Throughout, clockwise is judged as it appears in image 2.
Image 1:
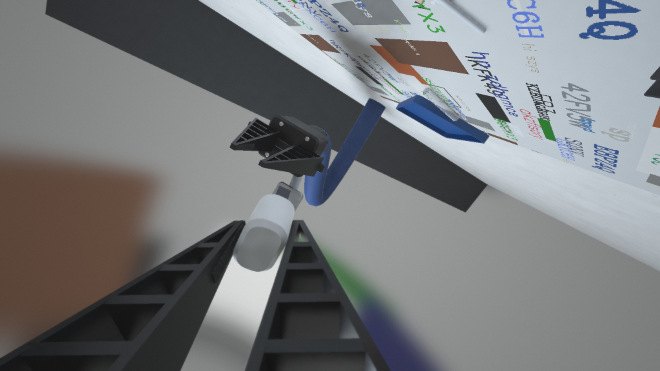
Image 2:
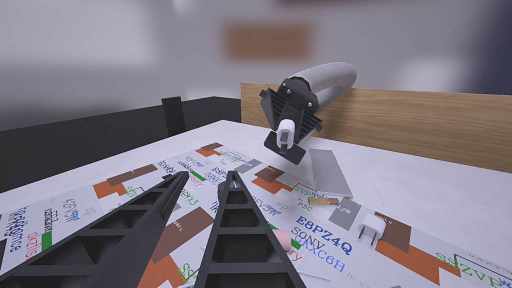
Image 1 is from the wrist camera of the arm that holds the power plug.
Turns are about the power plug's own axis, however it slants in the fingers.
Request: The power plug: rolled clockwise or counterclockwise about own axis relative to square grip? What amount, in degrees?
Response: 29° counterclockwise
